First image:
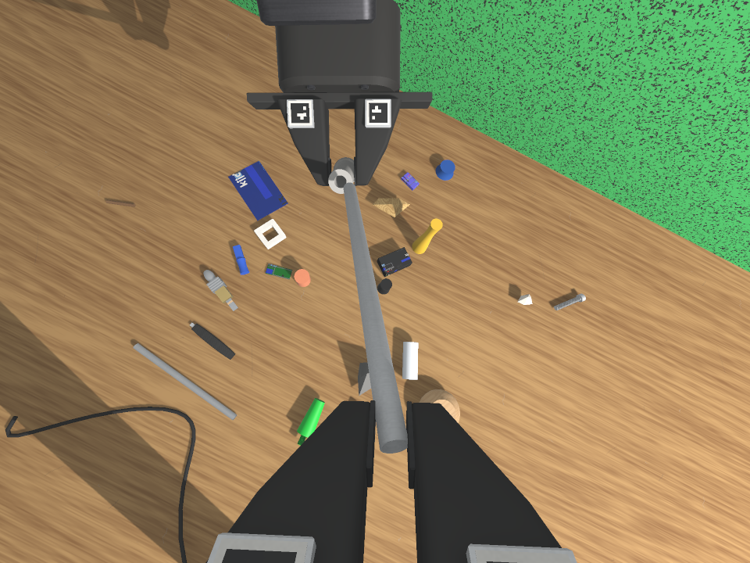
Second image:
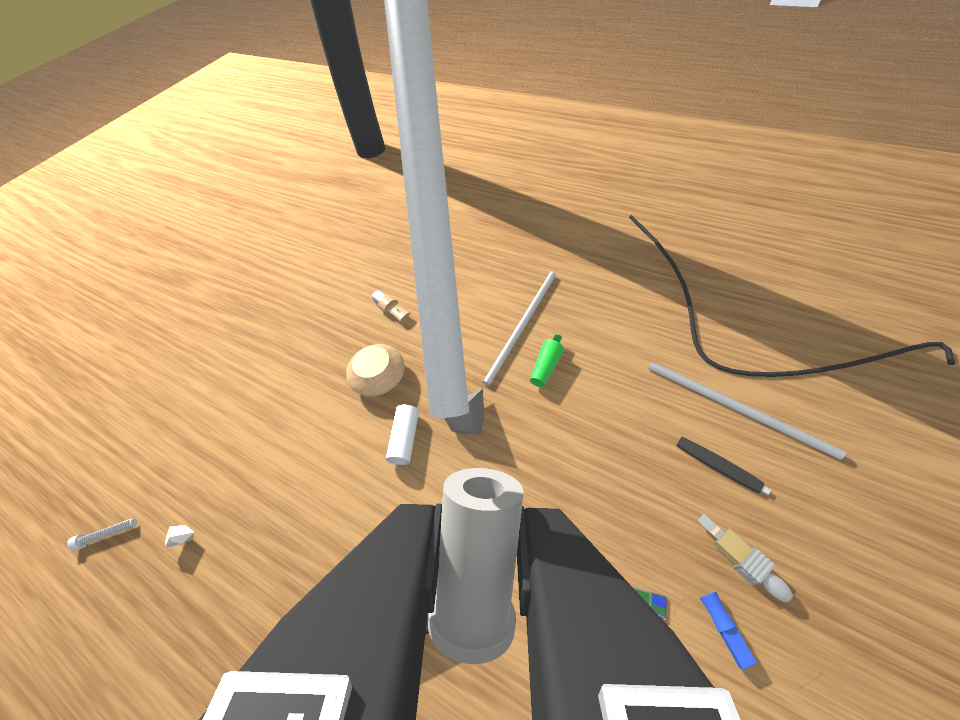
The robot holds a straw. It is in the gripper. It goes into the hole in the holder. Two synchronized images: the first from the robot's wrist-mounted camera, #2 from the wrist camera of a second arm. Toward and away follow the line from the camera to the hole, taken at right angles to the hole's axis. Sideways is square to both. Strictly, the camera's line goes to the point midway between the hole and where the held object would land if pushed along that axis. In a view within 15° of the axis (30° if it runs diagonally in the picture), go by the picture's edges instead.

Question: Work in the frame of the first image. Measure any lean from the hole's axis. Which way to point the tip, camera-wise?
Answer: Away from the camera.
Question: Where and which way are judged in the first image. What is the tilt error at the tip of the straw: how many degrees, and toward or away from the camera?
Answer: 3° toward the camera
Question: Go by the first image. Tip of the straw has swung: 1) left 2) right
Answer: 1
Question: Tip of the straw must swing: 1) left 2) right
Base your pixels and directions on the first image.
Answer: 2
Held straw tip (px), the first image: [349, 188]
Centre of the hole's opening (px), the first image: [340, 181]
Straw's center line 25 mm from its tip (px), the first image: [352, 206]
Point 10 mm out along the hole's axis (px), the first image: [338, 185]
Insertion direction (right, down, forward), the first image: [0.05, -0.52, 0.85]
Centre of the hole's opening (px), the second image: [483, 487]
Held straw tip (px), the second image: [449, 413]
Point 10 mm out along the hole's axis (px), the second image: [487, 443]
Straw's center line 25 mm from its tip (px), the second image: [436, 288]
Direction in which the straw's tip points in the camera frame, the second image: [0.10, 0.99, 0.07]
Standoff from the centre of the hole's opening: 15.6 mm
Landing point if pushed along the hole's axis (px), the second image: [445, 483]
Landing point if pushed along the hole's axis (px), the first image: [352, 182]
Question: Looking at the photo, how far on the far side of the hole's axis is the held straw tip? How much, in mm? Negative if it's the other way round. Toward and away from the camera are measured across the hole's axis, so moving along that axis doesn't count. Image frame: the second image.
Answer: +0.4
